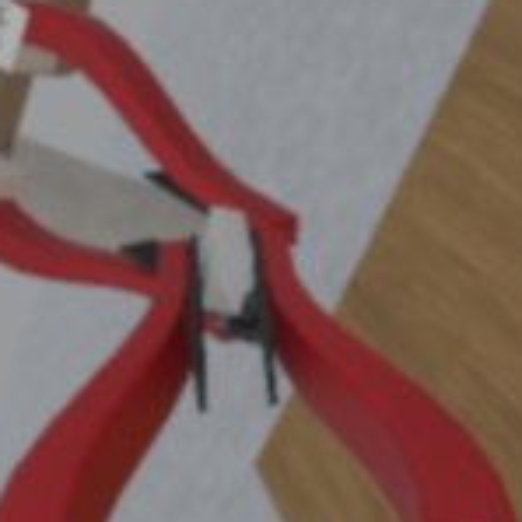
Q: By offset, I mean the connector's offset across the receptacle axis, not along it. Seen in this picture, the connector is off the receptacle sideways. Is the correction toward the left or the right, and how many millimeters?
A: Toward the right, 4 mm

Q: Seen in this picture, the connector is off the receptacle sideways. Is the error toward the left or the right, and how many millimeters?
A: Toward the left, 4 mm

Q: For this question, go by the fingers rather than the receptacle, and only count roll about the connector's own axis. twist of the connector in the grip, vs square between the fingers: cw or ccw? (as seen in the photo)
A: cw

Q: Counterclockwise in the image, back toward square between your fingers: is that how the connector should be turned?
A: Yes

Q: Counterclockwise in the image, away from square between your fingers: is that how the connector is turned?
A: No

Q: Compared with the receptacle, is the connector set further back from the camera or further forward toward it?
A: Further forward

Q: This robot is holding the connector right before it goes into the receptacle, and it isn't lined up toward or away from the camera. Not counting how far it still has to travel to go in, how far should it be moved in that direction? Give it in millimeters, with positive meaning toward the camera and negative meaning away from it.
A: -19 mm

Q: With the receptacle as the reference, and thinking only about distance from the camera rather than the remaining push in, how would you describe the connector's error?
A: Closer to the camera than the target
